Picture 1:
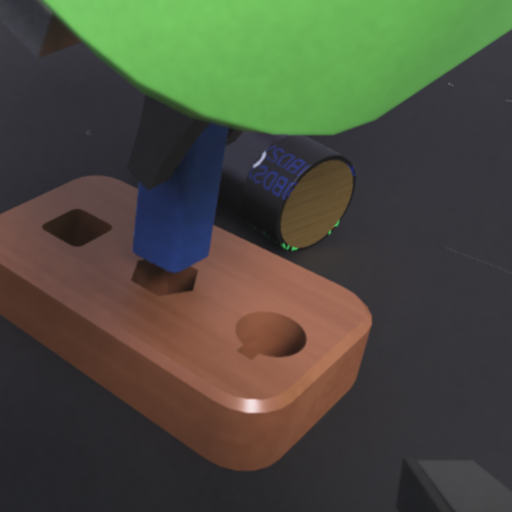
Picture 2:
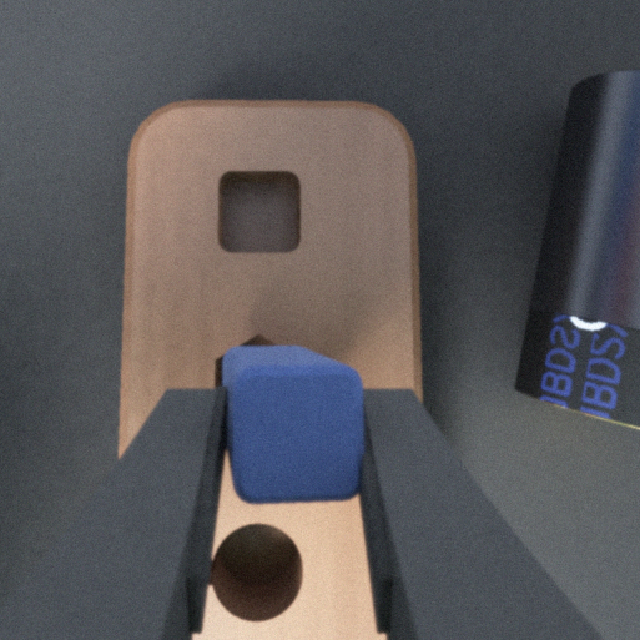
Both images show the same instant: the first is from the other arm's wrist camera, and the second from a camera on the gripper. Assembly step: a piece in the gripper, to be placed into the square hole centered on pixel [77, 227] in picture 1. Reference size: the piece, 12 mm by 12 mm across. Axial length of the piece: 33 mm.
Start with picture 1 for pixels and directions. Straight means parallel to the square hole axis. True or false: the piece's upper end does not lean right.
false
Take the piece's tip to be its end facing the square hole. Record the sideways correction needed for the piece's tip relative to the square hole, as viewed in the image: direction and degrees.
Right, 2°
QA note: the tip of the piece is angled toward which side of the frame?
Left
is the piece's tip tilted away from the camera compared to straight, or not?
no
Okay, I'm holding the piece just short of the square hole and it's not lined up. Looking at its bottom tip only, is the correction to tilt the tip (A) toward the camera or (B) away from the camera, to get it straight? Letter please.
B
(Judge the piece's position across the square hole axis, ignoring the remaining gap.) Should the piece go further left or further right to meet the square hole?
left
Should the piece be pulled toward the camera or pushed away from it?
pushed
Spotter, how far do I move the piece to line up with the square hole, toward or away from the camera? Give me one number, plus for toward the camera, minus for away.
-15.7 mm
